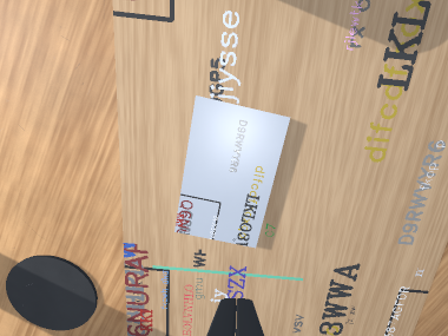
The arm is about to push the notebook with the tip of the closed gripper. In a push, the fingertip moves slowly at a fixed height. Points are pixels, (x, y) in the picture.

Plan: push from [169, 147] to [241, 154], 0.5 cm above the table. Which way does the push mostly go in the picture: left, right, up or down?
right

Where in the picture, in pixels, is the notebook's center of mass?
[228, 177]

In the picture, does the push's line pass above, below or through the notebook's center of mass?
Above it

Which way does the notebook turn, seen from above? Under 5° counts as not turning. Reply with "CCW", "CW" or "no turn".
CW
